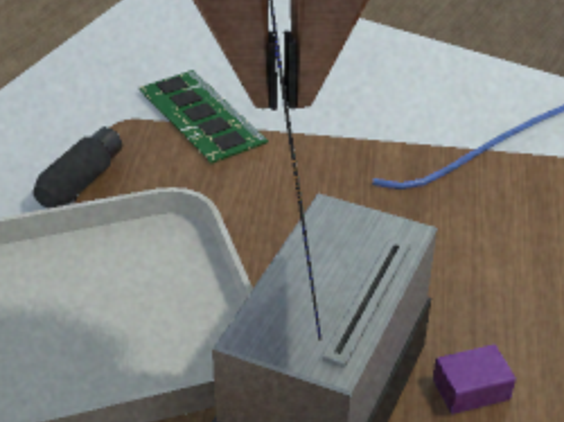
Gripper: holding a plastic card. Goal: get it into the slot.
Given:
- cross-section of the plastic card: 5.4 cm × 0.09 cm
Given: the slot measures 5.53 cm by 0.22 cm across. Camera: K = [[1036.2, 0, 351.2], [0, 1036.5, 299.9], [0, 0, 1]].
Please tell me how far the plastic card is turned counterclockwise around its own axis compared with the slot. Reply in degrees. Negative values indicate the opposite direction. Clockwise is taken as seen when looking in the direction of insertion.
28
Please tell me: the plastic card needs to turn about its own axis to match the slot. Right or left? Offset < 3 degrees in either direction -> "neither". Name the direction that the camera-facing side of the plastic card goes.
left
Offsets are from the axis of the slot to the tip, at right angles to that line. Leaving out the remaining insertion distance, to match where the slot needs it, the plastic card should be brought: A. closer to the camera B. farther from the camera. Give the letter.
B
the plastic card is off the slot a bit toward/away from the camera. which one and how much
toward, 7.5 mm
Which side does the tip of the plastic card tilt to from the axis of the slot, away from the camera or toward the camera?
toward
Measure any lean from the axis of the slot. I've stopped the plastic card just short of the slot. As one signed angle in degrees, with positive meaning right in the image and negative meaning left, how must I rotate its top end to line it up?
8°
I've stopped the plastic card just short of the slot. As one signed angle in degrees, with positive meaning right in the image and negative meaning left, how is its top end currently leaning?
-8°
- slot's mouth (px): (368, 296)
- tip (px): (312, 283)
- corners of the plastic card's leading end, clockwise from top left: (304, 235), (307, 235), (321, 338), (318, 338)
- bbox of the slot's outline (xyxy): [333, 244, 399, 354]
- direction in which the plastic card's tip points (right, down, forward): [0.09, 0.76, 0.65]
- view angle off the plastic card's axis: 51 degrees
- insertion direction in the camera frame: [-0.05, 0.71, 0.70]
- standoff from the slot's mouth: 11.1 mm
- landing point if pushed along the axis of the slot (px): (311, 308)
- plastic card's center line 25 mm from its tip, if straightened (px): (314, 222)
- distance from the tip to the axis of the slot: 19.7 mm
